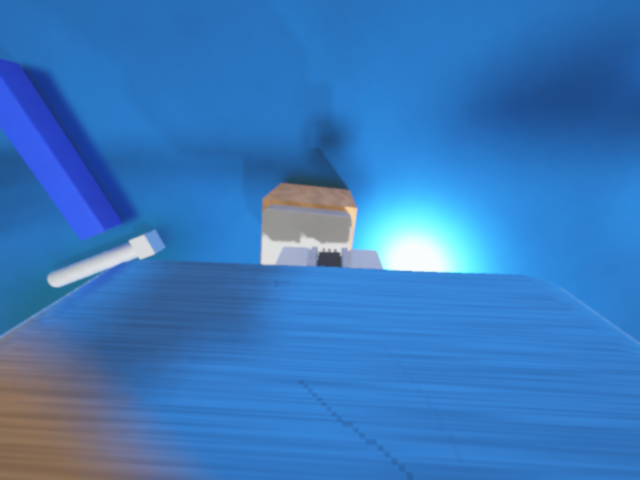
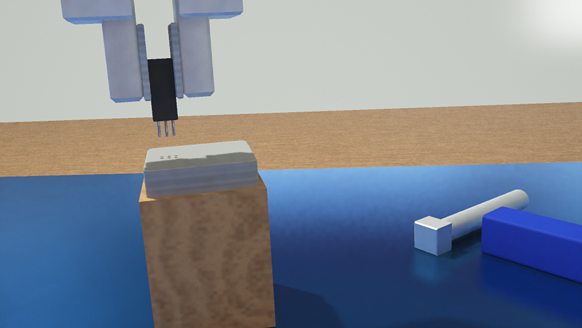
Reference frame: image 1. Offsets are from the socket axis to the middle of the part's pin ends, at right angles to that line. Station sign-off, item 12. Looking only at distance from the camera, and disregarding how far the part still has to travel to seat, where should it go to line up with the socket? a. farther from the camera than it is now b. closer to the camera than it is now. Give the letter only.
a

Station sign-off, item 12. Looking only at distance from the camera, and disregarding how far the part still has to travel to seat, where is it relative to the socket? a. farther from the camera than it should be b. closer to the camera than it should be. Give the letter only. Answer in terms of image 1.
b

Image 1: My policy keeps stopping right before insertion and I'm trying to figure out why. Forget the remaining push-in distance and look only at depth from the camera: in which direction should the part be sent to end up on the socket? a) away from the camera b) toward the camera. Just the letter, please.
a
